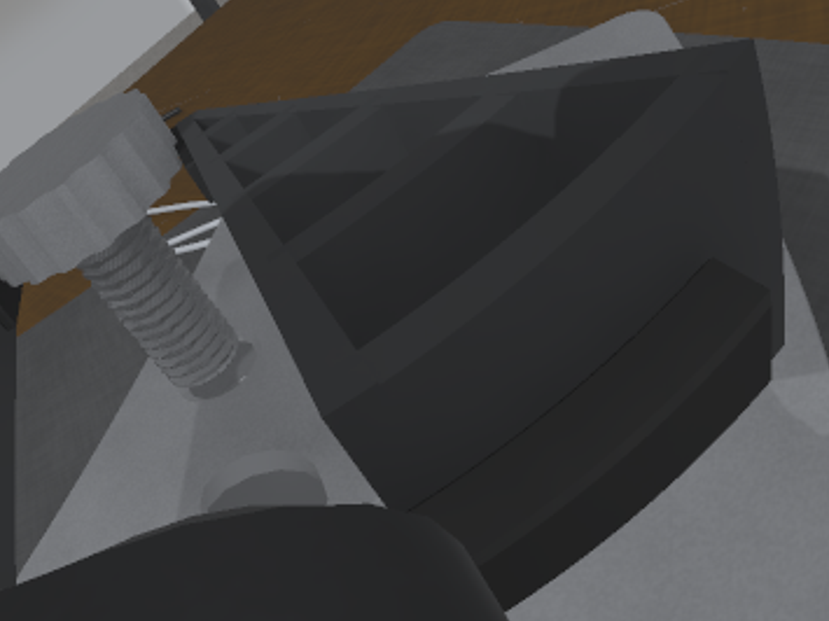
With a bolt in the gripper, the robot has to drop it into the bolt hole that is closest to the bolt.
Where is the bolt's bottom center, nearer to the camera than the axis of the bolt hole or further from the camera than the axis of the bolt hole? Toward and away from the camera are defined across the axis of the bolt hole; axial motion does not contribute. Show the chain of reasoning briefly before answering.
Bottom at (204, 358), bolt hole at (218, 365)
Gap along the axis ≈ 15.5 mm
Pushed straight in, it lands at (242, 406)
Its miss has a component of 46.9 px nearer to the camera
Scale that way ≈ 2.72 px/mm
Offset = 46.9 / 2.72 = 17.2 mm
Answer: nearer
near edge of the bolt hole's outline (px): (233, 383)
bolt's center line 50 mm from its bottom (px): (49, 157)
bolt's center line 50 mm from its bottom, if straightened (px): (49, 157)
